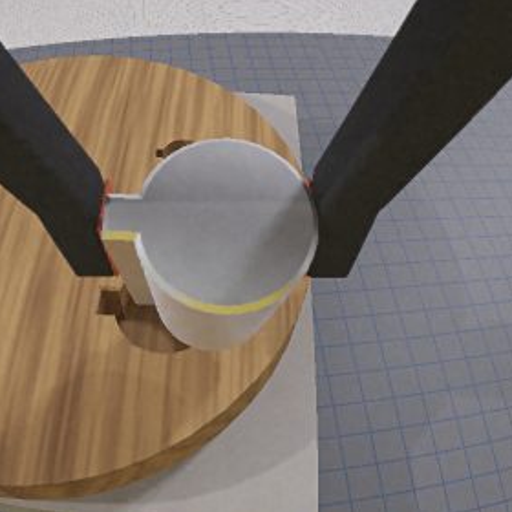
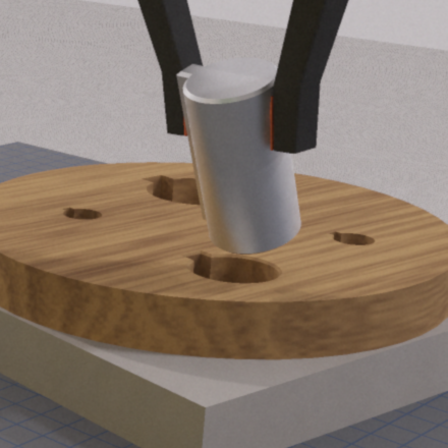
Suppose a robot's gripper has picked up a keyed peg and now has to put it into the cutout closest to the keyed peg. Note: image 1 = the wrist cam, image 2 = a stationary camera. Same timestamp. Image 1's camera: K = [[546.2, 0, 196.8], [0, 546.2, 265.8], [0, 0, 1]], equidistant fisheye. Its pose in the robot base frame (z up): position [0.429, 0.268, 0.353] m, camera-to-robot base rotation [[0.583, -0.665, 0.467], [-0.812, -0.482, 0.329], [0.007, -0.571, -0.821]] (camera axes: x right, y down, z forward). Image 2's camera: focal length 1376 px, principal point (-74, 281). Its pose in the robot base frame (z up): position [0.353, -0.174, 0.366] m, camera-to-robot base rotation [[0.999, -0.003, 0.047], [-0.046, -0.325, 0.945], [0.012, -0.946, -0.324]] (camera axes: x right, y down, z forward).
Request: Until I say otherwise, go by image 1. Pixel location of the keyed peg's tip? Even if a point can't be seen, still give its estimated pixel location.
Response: (213, 293)

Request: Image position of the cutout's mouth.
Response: (166, 304)

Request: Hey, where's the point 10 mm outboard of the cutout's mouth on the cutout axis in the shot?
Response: (164, 288)

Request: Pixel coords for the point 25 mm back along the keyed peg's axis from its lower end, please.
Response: (217, 272)

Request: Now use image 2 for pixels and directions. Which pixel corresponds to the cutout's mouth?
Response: (233, 268)

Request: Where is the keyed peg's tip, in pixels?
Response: (255, 231)

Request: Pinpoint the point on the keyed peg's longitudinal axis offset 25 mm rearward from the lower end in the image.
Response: (245, 173)

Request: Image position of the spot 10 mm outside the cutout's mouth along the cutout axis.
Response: (236, 243)

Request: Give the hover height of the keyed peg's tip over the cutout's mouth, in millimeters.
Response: 20.1

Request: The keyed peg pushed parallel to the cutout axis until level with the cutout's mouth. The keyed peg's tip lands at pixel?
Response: (250, 282)

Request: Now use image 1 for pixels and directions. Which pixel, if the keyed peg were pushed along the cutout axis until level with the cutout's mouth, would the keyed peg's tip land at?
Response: (211, 326)

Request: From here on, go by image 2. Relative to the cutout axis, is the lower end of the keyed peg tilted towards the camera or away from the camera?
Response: Away

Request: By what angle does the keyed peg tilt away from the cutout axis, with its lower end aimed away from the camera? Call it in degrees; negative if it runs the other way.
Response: 16

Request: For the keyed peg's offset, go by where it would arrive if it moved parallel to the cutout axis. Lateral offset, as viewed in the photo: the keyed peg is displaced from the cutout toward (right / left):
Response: Right

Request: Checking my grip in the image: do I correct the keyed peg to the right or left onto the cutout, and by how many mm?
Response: Left, 6.6 mm

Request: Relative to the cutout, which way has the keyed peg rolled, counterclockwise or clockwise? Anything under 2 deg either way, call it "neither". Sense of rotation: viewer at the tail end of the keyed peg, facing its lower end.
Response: neither

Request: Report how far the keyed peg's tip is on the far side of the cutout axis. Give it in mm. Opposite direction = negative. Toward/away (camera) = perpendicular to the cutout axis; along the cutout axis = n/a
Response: -15.5

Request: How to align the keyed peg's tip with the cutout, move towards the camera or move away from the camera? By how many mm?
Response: 15.5 mm away

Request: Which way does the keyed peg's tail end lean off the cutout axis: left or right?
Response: Left

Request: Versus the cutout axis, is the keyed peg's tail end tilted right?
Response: No
